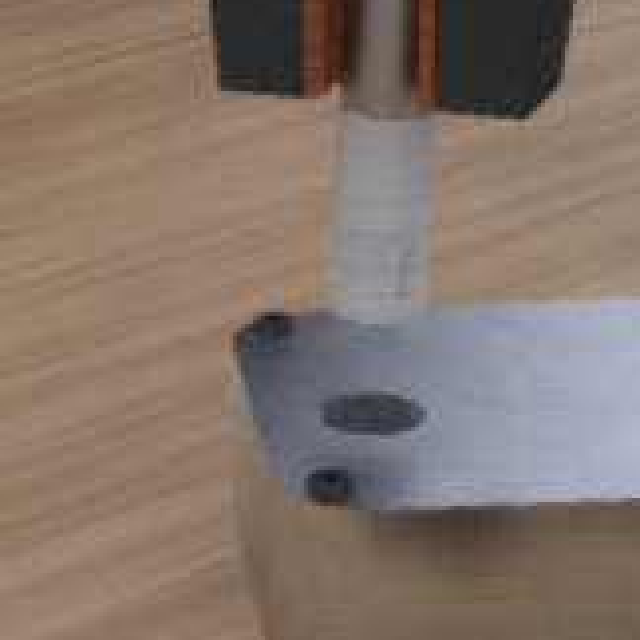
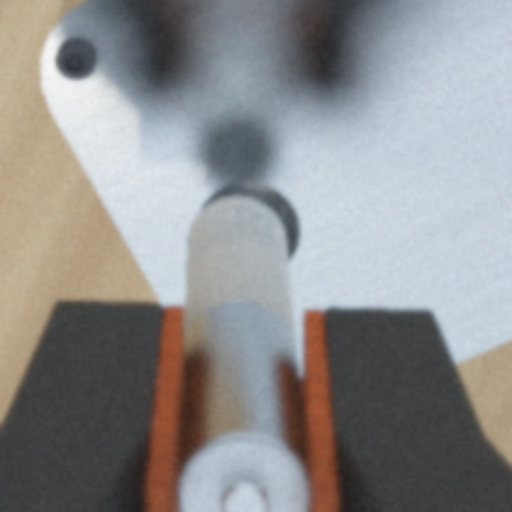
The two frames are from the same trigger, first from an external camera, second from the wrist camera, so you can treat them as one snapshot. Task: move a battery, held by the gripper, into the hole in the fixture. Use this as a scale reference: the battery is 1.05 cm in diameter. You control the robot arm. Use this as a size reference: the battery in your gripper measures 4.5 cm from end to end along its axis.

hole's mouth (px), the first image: (371, 413)
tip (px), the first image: (374, 311)
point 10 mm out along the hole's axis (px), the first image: (373, 328)
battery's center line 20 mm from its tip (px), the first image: (386, 132)
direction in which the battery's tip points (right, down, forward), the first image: [-0.02, 0.90, 0.43]
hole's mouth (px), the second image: (247, 231)
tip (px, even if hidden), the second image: (236, 241)
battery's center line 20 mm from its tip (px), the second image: (239, 338)
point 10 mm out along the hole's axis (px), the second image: (248, 276)
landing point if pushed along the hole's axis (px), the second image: (236, 196)
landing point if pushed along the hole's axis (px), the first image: (372, 398)

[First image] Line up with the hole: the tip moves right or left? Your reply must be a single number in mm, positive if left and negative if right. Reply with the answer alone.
0.1

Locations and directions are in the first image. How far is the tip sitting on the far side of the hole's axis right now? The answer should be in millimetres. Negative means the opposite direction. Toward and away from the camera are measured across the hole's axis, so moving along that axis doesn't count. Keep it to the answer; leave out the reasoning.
4.5

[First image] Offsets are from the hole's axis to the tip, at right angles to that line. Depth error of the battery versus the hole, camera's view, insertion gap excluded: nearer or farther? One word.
farther

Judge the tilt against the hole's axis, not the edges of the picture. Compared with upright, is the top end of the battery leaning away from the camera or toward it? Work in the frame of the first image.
away
